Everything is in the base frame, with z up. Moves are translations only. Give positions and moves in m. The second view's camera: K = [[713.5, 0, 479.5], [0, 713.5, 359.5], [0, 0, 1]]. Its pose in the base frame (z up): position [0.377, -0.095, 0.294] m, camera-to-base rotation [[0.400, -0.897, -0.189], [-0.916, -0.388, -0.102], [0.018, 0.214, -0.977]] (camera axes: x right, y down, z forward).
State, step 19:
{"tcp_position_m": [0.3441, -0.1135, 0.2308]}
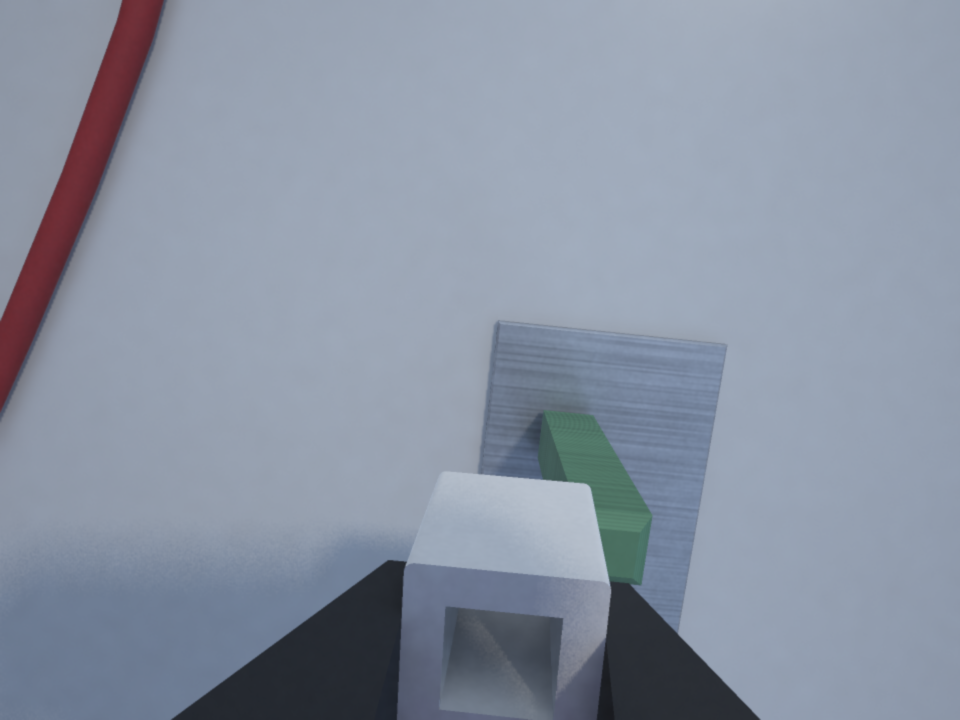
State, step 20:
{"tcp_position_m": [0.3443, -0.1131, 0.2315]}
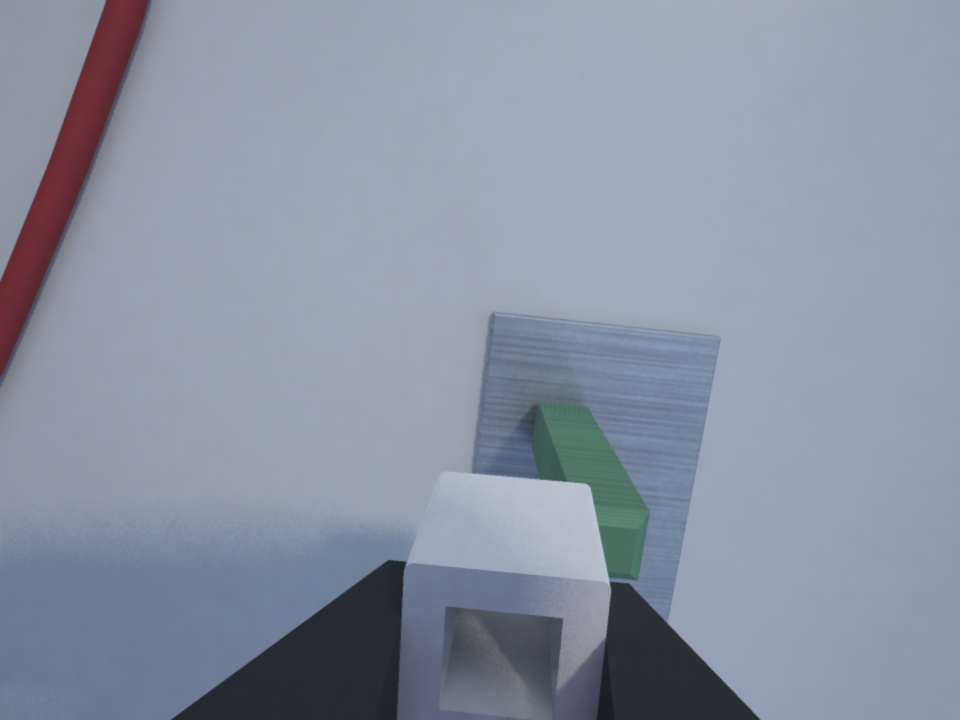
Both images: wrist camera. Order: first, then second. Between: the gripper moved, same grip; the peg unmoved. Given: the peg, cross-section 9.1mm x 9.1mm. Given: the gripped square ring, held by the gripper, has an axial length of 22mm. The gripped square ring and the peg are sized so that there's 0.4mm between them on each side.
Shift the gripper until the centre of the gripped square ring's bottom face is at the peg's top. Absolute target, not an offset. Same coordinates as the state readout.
[0.3475, -0.1249, 0.2289]

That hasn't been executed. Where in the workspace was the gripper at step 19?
[0.3441, -0.1135, 0.2308]

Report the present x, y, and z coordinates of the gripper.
[0.3443, -0.1131, 0.2315]
